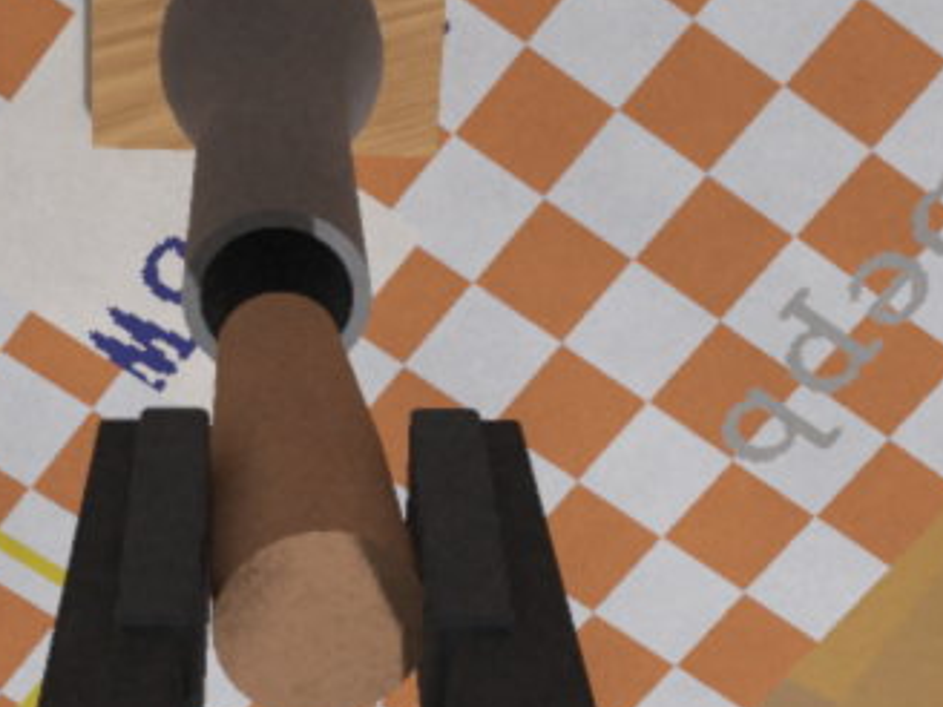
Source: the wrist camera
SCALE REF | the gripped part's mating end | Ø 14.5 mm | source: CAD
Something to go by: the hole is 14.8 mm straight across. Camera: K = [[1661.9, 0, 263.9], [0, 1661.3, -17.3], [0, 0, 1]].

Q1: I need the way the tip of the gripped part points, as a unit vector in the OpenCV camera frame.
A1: [-0.07, -0.27, 0.96]

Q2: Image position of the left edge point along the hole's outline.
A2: (199, 299)

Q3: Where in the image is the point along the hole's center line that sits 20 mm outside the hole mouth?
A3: (278, 406)

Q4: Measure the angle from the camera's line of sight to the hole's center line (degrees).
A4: 27°

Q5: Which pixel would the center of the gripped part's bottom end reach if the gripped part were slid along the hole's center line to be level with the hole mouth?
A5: (278, 326)

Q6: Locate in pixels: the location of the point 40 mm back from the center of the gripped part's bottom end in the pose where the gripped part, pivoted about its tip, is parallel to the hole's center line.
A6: (284, 626)

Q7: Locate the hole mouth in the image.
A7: (276, 297)

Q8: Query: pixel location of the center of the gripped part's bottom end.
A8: (278, 348)

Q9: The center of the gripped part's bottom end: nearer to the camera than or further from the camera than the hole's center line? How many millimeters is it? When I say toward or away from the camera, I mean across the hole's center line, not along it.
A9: further, 3.0 mm

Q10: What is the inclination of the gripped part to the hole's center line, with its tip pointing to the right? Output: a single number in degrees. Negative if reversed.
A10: -4

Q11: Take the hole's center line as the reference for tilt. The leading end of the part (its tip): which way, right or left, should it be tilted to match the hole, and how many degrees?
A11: Right, 4°

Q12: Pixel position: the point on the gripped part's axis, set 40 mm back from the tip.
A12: (321, 625)
